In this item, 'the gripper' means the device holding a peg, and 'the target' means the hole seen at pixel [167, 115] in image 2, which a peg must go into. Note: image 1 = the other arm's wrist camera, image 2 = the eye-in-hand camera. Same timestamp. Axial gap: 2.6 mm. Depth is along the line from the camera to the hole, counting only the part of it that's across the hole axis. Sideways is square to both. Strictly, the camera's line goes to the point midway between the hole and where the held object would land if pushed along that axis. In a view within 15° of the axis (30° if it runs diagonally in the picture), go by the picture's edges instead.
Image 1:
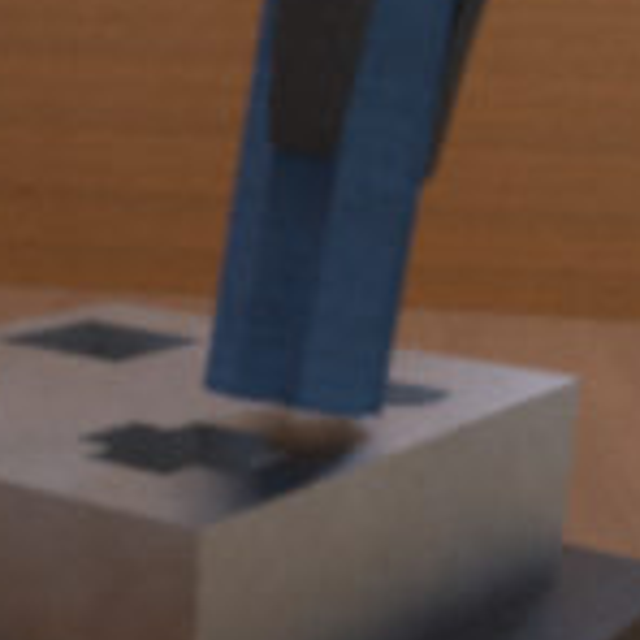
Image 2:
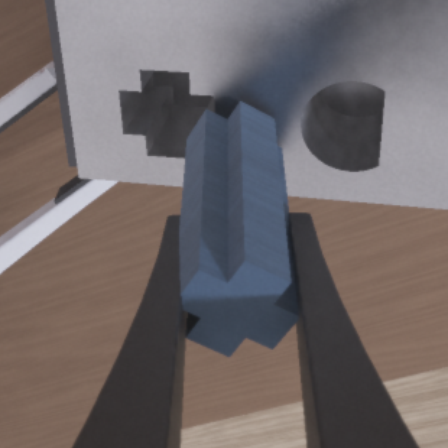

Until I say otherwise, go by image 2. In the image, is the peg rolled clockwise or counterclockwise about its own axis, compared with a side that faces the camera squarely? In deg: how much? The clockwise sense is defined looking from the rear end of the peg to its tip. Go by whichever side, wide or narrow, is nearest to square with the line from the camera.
32° clockwise
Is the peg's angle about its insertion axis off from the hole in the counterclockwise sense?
No.
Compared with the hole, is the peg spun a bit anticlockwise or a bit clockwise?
clockwise
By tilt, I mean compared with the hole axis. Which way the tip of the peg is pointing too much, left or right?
It points too much to the left.
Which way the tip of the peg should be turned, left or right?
It should be turned to the right.
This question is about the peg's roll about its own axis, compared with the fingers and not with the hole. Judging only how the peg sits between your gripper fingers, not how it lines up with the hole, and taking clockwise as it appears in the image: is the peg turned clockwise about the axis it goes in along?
Yes
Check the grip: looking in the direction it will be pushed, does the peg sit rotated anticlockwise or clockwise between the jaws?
It sits rotated clockwise between the jaws.
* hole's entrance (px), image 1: (182, 446)
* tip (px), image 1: (291, 403)
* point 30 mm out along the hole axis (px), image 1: (193, 136)
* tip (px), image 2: (234, 143)
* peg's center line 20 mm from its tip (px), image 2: (235, 200)
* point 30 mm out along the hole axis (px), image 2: (123, 196)
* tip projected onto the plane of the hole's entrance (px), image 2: (236, 136)
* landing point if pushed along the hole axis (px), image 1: (290, 427)
